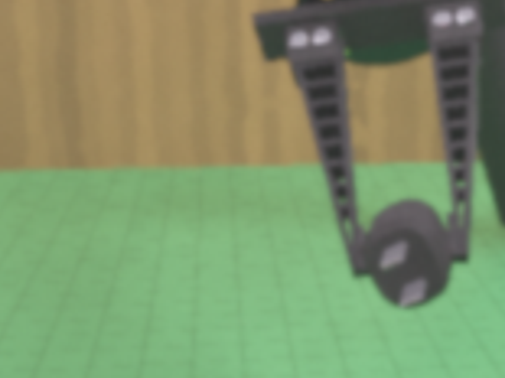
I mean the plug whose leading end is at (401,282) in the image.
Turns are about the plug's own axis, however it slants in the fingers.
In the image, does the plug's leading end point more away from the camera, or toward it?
Toward
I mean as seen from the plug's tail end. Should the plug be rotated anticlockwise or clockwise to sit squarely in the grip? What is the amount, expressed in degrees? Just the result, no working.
Anticlockwise, 17 deg
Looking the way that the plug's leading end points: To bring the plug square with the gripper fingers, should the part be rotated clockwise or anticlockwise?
Anticlockwise
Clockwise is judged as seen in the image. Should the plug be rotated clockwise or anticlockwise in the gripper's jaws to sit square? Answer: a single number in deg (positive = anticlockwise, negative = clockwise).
-17
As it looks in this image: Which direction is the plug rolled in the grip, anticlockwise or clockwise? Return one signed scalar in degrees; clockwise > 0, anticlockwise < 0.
-17
